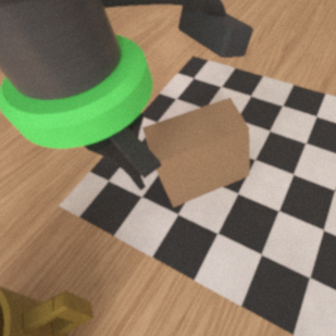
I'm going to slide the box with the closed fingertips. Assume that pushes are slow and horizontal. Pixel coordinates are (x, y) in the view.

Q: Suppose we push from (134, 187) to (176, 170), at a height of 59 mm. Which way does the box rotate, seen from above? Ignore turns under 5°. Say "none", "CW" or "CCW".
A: CCW
